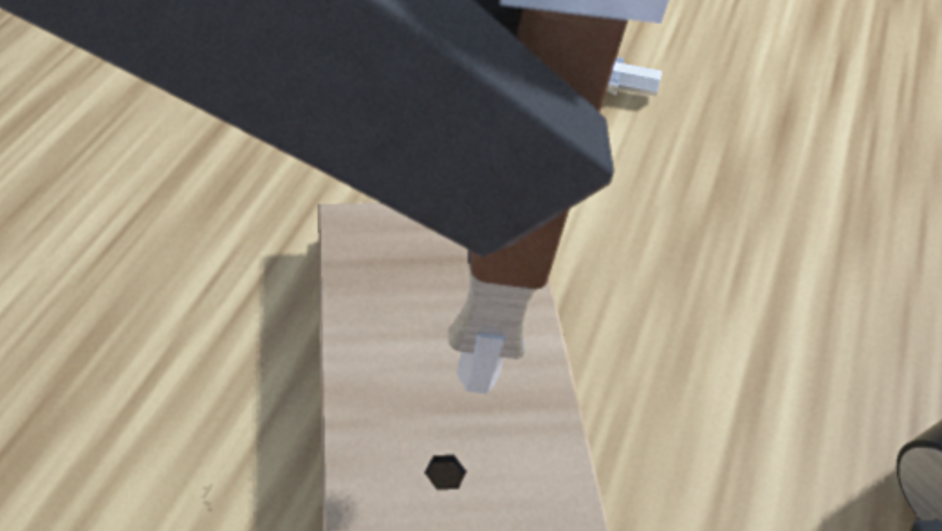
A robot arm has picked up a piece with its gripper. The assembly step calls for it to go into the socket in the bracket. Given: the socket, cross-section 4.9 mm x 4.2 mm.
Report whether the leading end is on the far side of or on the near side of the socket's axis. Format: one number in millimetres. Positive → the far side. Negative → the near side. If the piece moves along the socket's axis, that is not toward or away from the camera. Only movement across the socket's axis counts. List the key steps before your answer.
Leading end at (476,377), socket at (445,472)
Gap along the axis ≈ 14.6 mm
Pushed straight in, it lands at (469,453)
Its miss has a component of 21.7 px to the far side
Scale that way ≈ 8.13 px/mm
Offset = 21.7 / 8.13 = 2.7 mm
Answer: 2.7
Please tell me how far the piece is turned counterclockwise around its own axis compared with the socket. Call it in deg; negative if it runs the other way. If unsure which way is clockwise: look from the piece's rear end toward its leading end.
-7
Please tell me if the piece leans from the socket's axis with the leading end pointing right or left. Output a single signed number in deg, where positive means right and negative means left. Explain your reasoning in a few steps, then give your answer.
Leading end at (476,377)
30 mm back along its center line: (530,177)
If it were straight, that would be at (494,176)
The difference has a component of 35.9 px right
At about 11.48 px/mm, that's 35.9 / 11.48 = 3.1 mm
Its rear end leans asin(3.1 / 30) = 6° that way, so its leading end points left
Answer: -6
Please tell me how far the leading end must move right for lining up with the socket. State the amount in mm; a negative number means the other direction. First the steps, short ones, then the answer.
Leading end at (476,377), socket at (445,472)
Gap along the axis ≈ 14.6 mm
Pushed straight in, it lands at (469,453)
Its miss has a component of 22.8 px right
Scale that way ≈ 8.92 px/mm
Offset = 22.8 / 8.92 = 2.6 mm
Answer: -2.6
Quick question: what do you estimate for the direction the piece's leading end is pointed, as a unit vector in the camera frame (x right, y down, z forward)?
[-0.07, 0.79, 0.61]
